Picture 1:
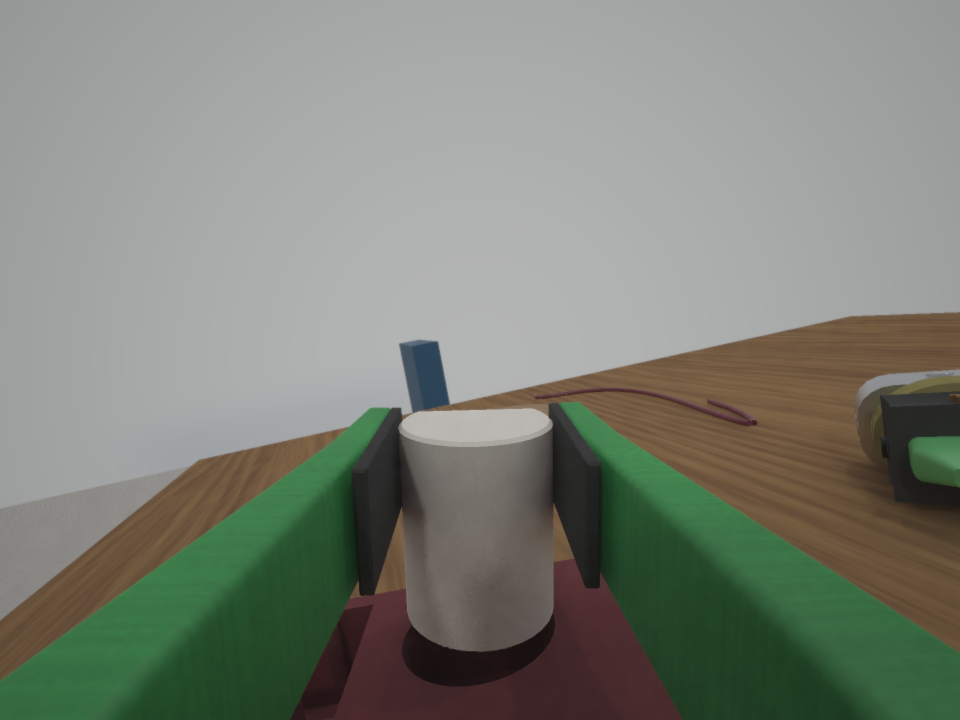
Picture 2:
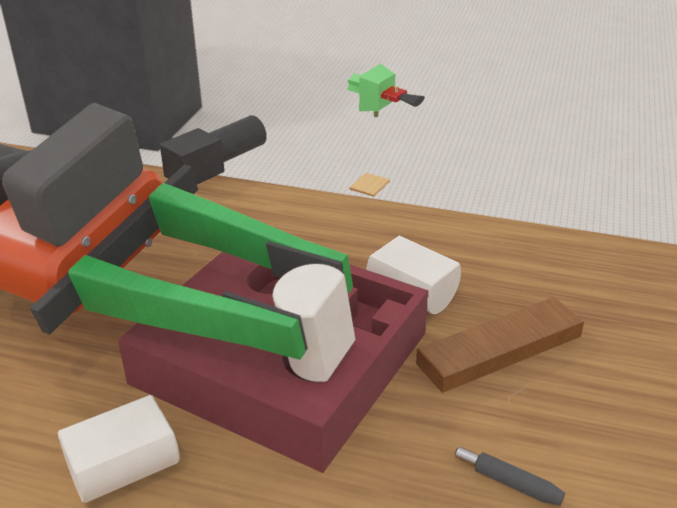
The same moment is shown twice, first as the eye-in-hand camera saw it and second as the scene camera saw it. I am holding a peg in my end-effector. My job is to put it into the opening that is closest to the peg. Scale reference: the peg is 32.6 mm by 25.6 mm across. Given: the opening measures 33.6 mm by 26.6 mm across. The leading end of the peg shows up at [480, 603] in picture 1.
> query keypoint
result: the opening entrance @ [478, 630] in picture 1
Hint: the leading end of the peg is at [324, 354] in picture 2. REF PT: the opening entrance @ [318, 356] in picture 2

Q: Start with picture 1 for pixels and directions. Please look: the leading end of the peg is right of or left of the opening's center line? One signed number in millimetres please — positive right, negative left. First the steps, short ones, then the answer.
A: Bottom at [480, 603], opening at [478, 630]
Gap along the axis ≈ 3.7 mm
Pushed straight in, it lands at [483, 619]
Its miss has a component of 7.0 px right
Scale that way ≈ 4.54 px/mm
Offset = 7.0 / 4.54 = 1.5 mm
Answer: 1.5
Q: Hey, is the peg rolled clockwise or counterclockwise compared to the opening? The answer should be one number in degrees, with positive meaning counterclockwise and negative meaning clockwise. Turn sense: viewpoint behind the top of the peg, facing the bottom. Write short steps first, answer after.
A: Across its bottom, its midline runs from [411, 605] to [549, 601]
Matched to the opening, that would run from [411, 605] to [549, 601]
So it's rolled about 0°
Answer: 0
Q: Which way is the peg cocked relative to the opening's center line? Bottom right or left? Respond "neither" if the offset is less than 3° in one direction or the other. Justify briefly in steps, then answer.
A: Bottom at [480, 603]
30 mm back along its center line: [476, 475]
If it were straight, that would be at [455, 475]
The difference has a component of 20.3 px right
At about 4.61 px/mm, that's 20.3 / 4.61 = 4.4 mm
Its top leans asin(4.4 / 30) = 8° that way, so its bottom points left
Answer: left
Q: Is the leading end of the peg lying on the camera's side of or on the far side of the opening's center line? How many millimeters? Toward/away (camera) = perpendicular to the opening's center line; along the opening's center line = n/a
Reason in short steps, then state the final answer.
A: Picture 1: bottom at [480, 603], opening at [478, 630]
Picture 2: bottom at [324, 354], opening at [318, 356]
Let g be the gap along the axis, d the offset away from picture 1's camera, and s the offset to the right in picture 1
s ≈ 1.5 mm
In picture 1 it looks 5.1 mm out along the axis: 0.85 g + 0.53 d = 5.1
In picture 2 it looks 2.6 mm across the axis (right is positive): 0.9 d - 0.44 s = 2.6
Solving: g = 3.7 mm, d = 3.6 mm
Answer: far side, 3.6 mm
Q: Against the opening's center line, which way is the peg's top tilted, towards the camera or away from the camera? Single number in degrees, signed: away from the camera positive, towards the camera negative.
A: -4
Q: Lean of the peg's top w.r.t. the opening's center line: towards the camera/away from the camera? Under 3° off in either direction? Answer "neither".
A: towards
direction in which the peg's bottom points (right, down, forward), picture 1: [0.02, 0.99, 0.15]
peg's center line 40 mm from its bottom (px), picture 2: [311, 293]
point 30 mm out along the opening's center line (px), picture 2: [317, 306]
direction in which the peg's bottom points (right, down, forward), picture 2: [0.13, 0.74, 0.66]
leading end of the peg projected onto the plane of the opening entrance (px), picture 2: [324, 360]
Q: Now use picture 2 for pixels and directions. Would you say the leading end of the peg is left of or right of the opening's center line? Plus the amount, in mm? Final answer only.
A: right, 2.7 mm
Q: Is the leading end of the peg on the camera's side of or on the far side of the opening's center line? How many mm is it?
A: camera's side, 3.0 mm
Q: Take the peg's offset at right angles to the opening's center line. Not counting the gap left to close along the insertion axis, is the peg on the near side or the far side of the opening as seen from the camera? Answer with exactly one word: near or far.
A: near
